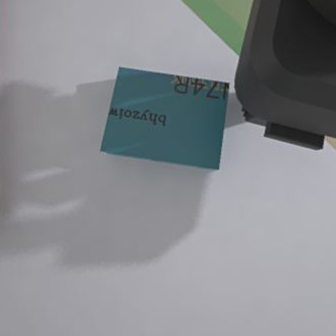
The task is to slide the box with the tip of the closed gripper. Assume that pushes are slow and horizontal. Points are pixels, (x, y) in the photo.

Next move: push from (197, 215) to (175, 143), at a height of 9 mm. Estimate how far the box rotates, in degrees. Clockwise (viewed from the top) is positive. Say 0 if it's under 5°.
0
